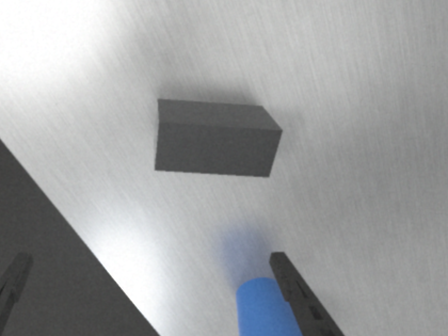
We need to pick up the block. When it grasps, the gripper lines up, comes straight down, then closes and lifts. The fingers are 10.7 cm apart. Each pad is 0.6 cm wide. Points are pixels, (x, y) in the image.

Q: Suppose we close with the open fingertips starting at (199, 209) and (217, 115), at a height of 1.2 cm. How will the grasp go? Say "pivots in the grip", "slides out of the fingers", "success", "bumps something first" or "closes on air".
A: bumps something first
